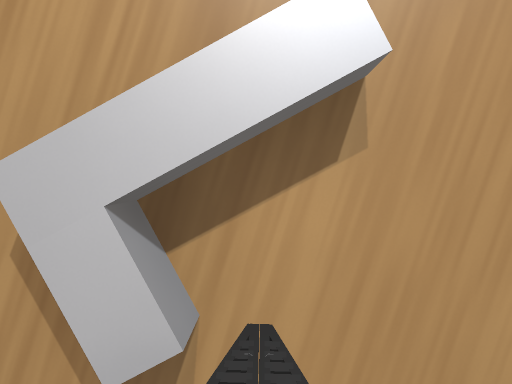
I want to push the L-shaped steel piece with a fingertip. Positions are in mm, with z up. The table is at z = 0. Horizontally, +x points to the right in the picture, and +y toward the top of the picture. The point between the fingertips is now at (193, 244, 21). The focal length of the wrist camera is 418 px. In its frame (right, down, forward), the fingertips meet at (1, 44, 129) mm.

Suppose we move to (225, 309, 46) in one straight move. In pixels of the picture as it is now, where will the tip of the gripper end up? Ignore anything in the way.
(392, 111)

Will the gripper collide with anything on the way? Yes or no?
No

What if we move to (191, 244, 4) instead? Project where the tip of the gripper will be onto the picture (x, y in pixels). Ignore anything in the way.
(254, 316)

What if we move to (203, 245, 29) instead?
(292, 346)
